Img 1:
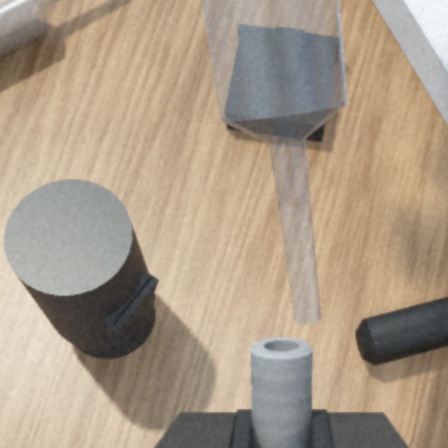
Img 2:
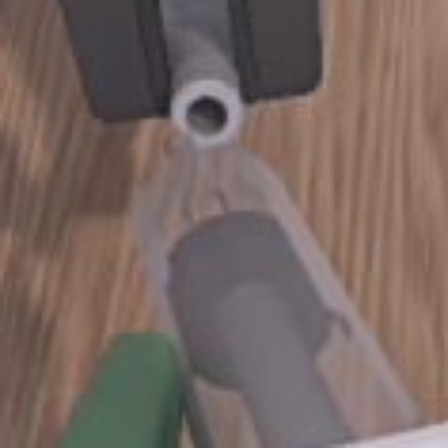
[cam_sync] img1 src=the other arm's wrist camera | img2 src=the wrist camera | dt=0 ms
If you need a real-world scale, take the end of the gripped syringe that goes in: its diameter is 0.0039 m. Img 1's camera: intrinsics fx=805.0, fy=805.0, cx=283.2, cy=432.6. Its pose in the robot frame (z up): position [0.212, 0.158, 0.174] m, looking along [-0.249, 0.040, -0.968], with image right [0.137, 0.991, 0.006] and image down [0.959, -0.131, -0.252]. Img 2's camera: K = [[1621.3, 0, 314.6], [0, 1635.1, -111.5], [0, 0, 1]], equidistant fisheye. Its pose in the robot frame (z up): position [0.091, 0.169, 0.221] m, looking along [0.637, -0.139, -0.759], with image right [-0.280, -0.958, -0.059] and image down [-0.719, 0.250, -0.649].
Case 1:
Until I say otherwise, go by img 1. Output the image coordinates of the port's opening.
(281, 345)

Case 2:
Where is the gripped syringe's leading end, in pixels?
(307, 320)

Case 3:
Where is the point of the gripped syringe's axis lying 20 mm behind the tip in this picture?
(286, 139)

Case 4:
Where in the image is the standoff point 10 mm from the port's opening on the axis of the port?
(281, 259)

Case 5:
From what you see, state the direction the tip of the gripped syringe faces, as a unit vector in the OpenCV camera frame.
[0.12, 0.89, 0.43]

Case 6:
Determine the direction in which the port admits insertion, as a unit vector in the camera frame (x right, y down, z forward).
[0.00, 0.91, 0.41]

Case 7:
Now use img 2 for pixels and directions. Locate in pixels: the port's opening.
(206, 116)

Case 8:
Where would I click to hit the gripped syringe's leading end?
(178, 144)

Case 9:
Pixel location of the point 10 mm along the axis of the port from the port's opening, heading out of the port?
(208, 149)

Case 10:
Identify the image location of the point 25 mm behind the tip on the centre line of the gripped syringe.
(214, 228)

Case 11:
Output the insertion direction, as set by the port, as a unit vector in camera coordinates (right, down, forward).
[-0.08, -0.17, 0.98]

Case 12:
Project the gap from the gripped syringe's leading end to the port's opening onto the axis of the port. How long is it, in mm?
2.6 mm

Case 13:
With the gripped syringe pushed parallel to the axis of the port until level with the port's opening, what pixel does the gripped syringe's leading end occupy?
(178, 135)

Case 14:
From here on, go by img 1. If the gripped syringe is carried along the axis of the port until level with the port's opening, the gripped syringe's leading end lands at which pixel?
(307, 341)

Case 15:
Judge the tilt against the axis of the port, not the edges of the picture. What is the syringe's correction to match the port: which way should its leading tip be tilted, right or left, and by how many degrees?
Left, 7 degrees

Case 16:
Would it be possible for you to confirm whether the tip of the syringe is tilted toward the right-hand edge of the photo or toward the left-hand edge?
It is tilted toward the right-hand edge.

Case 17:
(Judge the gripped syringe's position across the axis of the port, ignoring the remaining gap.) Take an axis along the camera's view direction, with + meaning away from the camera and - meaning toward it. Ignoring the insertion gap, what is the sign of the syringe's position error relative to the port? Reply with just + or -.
+
